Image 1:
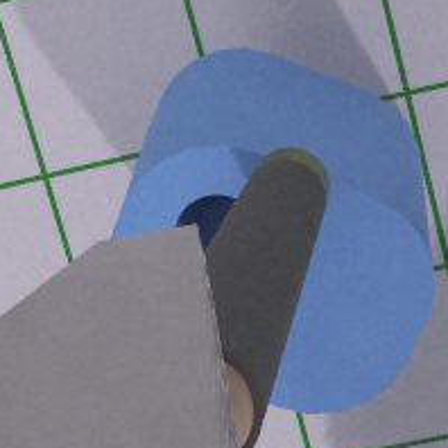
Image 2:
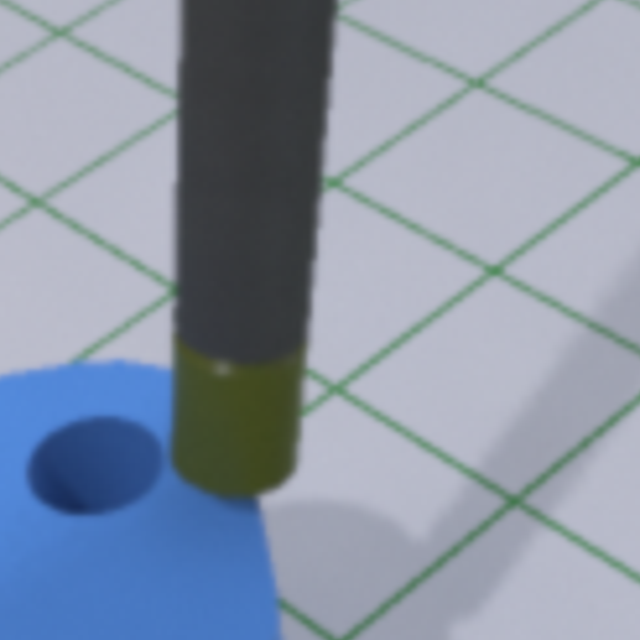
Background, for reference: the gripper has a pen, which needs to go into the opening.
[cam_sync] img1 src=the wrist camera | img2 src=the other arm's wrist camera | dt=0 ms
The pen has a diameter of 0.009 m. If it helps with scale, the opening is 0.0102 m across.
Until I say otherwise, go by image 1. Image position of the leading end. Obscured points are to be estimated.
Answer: (290, 185)
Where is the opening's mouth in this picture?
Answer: (218, 236)
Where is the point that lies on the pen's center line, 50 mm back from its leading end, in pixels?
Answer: (254, 267)
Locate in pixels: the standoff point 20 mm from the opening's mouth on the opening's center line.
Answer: (206, 300)
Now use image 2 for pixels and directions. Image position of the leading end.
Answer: (233, 468)
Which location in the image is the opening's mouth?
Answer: (95, 465)
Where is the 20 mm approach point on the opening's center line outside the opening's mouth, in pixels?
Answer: (46, 239)
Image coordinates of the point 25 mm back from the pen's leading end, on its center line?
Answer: (251, 135)
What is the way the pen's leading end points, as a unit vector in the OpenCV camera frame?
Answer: [-0.04, 0.67, 0.74]
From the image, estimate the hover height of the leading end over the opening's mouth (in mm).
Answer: 2.4 mm
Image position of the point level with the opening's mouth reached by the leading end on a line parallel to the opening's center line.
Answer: (236, 493)
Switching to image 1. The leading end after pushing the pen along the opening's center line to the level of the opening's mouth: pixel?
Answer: (291, 178)
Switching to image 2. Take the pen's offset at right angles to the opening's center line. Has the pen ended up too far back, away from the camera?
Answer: No
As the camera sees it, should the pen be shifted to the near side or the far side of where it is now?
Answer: the far side
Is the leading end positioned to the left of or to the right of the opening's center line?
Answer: right
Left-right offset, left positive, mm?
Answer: -9.8 mm
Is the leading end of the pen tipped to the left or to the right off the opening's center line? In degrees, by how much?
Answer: left, 9 degrees
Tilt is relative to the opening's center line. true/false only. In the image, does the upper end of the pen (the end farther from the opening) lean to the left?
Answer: false
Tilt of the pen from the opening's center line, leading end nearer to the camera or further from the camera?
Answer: nearer
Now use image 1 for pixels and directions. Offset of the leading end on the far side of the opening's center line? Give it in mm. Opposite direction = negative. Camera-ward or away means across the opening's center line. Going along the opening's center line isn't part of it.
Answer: -8.2
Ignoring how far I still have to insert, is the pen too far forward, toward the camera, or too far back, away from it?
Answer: It's too far forward.
